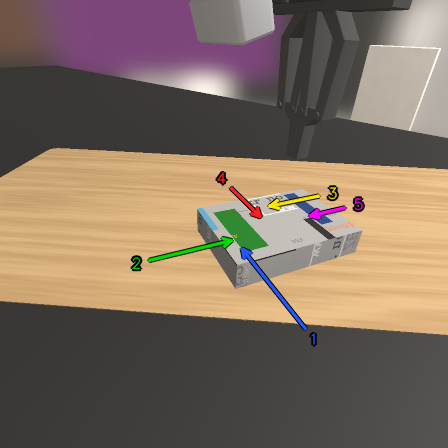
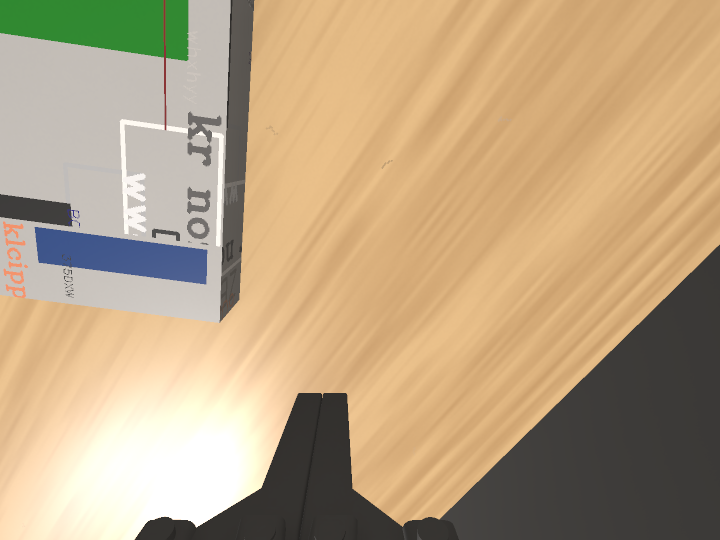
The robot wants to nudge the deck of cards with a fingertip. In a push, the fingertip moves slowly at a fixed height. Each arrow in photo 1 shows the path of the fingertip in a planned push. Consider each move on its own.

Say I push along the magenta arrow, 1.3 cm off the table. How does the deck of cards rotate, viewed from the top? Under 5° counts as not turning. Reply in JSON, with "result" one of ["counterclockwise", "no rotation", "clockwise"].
{"result": "no rotation"}

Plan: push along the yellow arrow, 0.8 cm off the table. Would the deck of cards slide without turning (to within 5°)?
No
